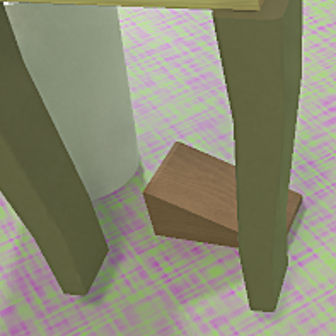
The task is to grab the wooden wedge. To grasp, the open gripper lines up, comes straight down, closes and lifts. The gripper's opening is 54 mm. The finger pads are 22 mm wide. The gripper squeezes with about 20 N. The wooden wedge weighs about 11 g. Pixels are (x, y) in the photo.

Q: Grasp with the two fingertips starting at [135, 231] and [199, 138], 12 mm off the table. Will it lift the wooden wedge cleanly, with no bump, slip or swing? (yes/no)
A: yes
